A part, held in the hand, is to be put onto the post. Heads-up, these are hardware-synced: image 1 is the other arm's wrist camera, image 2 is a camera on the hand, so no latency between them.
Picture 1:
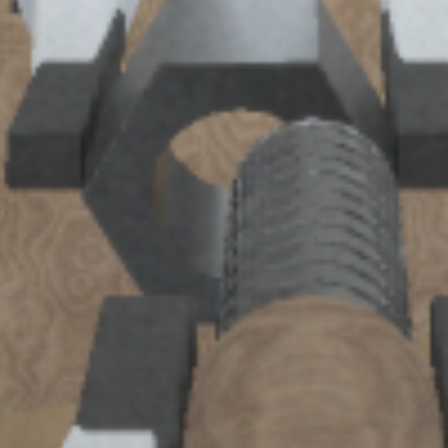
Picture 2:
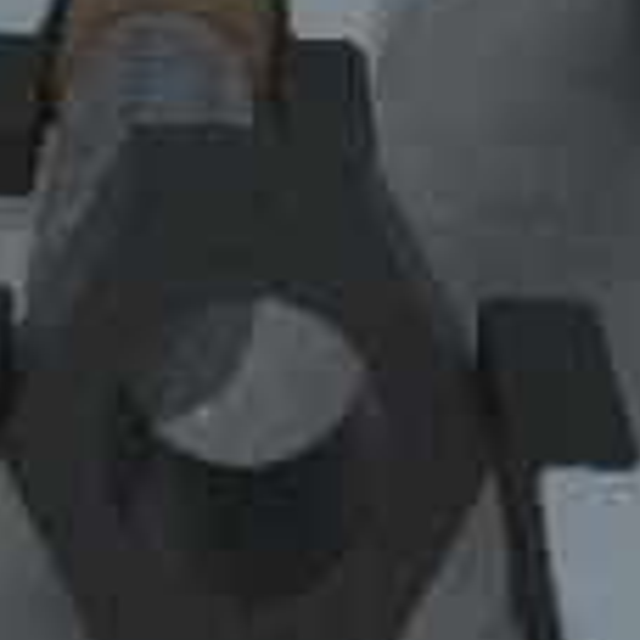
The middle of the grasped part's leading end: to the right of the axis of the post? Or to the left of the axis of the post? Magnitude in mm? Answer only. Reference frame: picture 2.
right, 8.6 mm
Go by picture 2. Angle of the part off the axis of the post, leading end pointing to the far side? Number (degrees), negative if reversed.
5
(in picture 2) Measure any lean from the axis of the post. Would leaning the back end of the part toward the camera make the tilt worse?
Yes
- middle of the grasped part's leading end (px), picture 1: x=239, y=195
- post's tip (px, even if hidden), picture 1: x=313, y=200
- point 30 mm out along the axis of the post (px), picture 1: x=313, y=76
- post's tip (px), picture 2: x=138, y=310
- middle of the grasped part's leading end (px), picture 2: x=242, y=329
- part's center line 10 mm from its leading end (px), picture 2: x=244, y=396
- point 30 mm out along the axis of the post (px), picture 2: x=110, y=573
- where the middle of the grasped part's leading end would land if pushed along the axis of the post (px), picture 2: x=242, y=318
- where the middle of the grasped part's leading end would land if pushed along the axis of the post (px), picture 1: x=238, y=203
